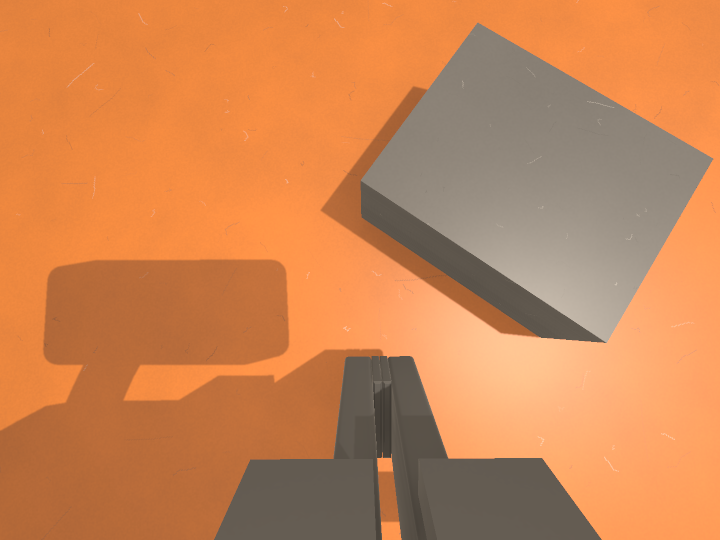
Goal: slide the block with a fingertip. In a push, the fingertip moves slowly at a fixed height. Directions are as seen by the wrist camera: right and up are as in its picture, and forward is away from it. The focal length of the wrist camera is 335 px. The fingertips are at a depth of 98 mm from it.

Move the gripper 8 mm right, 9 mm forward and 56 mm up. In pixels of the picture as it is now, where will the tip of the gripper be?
(403, 203)

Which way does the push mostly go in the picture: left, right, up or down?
up

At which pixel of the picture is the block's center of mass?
(511, 192)

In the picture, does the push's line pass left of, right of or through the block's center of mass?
Left of it

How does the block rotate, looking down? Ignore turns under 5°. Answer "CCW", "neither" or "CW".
CW

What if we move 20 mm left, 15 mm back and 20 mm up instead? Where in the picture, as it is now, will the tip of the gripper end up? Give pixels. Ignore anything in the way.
(302, 329)
